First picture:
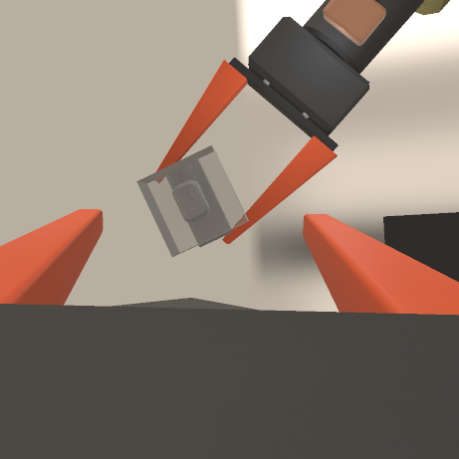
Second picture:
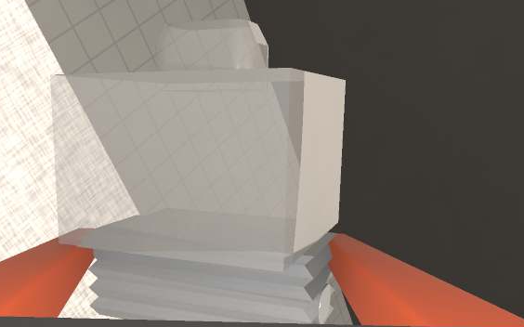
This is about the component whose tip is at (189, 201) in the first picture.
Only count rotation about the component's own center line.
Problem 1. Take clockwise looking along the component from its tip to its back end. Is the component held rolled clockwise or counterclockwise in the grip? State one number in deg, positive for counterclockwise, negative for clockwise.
-23

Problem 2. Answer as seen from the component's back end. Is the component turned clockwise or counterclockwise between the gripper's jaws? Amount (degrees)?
counterclockwise, 23 degrees

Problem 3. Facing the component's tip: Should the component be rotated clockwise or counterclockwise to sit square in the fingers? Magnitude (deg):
counterclockwise, 23 degrees
